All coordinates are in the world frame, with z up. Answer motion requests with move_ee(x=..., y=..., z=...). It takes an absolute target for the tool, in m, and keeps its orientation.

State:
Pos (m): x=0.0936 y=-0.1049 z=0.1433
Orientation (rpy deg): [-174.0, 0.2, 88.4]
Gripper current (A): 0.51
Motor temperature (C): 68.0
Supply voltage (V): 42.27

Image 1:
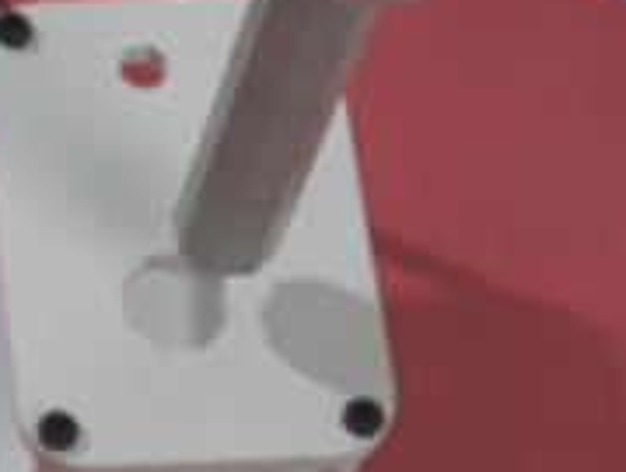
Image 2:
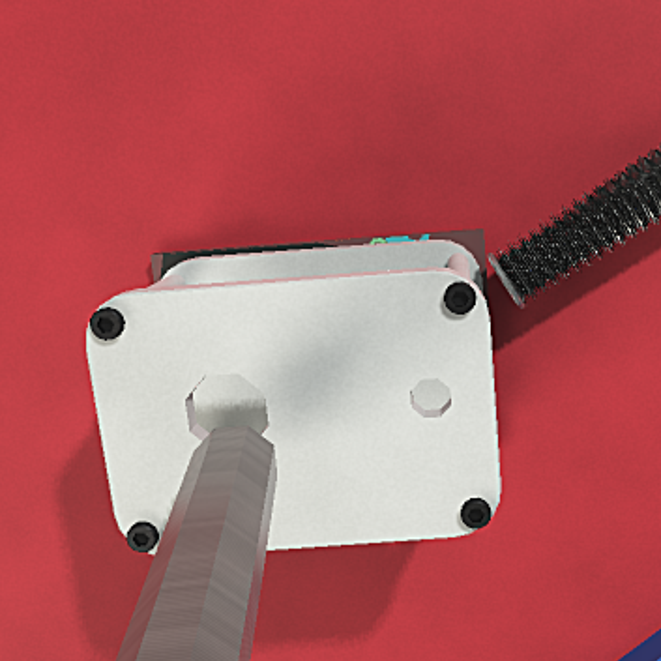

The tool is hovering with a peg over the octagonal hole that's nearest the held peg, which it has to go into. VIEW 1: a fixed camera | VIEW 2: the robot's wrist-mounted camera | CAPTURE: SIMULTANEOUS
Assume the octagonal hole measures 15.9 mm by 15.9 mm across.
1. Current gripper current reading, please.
0.51 A
